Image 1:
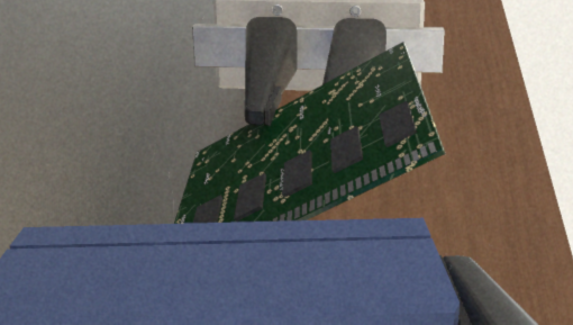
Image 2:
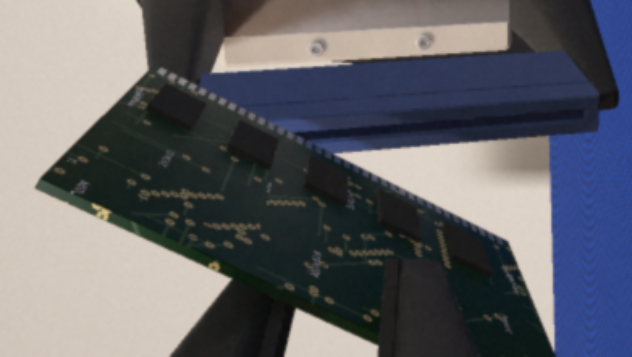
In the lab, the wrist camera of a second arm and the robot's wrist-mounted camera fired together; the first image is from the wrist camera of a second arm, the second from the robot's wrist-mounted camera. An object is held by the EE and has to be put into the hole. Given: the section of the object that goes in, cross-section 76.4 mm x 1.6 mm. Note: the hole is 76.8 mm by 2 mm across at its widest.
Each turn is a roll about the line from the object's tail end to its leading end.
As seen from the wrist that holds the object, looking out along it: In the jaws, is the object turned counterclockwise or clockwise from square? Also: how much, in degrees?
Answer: clockwise, 30°
